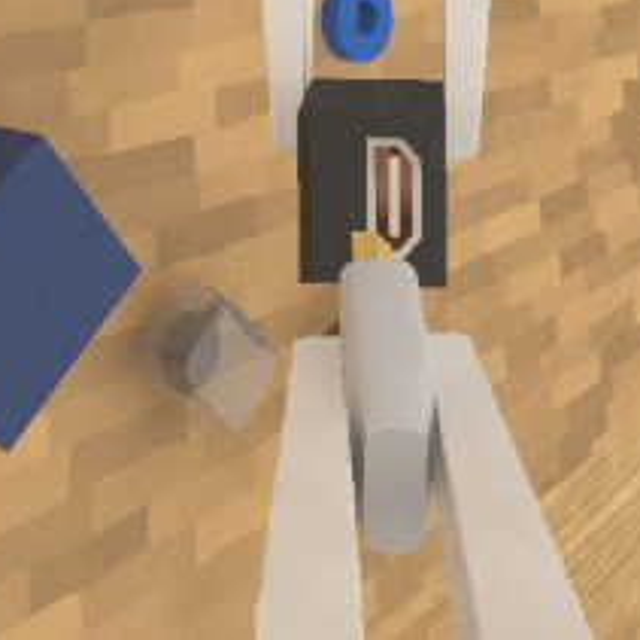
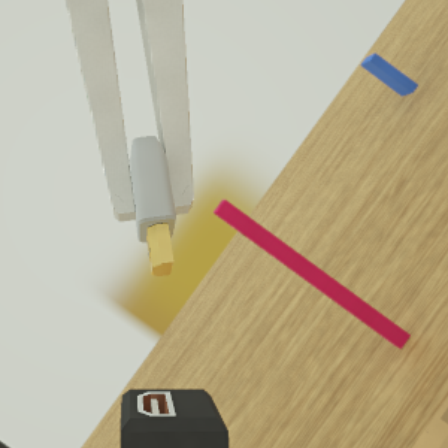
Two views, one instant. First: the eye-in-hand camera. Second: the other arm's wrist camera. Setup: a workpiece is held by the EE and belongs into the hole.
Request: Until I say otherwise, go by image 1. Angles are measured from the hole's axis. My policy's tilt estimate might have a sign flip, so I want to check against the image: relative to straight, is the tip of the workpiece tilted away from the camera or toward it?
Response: The tip is tilted toward the camera.

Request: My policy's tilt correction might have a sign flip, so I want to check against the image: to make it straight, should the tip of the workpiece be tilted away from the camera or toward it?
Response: The tip should be tilted away from the camera.

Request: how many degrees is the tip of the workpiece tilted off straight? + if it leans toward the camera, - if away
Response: +14.3°

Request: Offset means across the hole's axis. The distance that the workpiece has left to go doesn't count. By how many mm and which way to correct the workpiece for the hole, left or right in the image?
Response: 1.9 mm right

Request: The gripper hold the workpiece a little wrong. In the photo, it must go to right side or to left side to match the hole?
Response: Right side

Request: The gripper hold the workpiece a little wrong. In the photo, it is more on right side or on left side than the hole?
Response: Left side

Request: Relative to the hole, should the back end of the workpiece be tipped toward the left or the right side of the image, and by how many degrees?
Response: Toward the left side, 7.9 degrees
